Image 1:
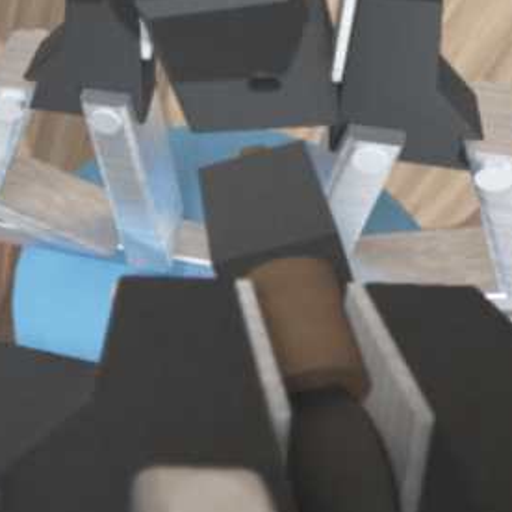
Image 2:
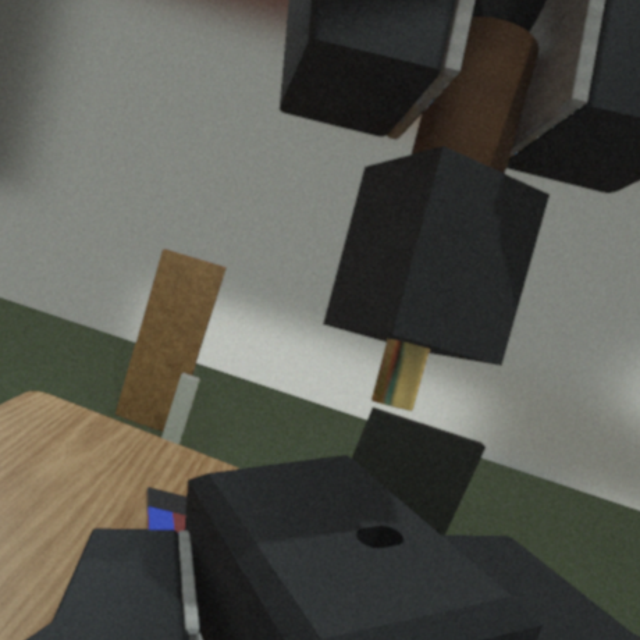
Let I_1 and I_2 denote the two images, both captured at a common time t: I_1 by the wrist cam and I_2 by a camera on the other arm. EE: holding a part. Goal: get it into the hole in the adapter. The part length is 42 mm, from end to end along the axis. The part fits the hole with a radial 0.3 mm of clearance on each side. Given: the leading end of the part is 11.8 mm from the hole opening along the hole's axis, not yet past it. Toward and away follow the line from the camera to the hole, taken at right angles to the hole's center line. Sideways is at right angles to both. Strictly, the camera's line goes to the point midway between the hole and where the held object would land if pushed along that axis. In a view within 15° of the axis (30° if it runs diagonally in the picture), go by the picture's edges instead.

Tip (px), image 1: (252, 153)
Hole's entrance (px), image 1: (263, 84)
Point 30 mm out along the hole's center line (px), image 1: (240, 317)
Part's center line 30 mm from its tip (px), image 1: (315, 395)
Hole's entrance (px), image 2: (379, 536)
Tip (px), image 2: (391, 406)
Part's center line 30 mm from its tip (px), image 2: (491, 41)
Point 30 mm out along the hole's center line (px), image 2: (452, 173)
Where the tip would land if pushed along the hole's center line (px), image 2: (368, 526)
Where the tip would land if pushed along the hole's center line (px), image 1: (260, 77)

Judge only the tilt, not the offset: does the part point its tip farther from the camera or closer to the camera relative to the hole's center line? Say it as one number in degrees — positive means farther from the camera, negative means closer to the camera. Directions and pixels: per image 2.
-21

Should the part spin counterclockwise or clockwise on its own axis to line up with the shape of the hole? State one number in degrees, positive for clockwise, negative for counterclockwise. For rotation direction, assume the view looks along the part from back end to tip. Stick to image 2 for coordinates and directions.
2

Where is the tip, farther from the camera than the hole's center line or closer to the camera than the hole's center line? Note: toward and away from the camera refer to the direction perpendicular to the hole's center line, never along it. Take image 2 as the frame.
Farther

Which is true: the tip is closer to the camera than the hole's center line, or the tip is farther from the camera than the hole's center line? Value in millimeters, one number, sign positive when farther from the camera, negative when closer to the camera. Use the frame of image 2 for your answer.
1.0

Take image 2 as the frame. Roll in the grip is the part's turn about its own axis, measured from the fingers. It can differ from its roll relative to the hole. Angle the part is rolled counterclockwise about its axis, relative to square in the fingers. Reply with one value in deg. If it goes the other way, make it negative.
22

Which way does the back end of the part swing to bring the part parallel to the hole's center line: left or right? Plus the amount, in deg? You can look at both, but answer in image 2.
Left, 4°

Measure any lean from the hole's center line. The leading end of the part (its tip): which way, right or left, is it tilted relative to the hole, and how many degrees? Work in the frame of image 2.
Left, 4°

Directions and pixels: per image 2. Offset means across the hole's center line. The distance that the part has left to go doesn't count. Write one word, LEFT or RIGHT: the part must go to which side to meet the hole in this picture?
RIGHT

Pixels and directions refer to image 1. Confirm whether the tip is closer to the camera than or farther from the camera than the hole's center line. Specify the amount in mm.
Closer, 1.3 mm

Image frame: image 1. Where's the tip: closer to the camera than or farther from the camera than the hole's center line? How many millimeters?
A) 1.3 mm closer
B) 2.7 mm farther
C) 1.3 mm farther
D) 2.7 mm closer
A
